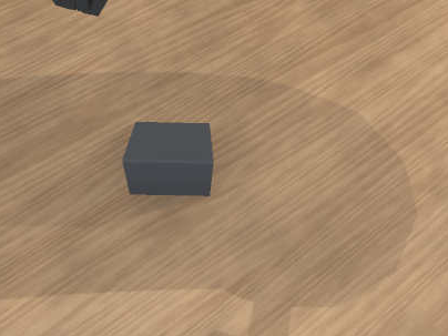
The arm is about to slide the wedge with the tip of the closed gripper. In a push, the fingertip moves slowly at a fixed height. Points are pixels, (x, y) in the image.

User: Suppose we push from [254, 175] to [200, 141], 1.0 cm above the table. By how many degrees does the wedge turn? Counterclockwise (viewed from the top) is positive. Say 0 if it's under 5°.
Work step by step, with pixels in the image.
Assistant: In the image, it goes mostly left.
The center of mass is at [170, 157].
The push's line passes above the center of mass.
Pushing left, above the center of mass, turns it counterclockwise.
Answer: 26
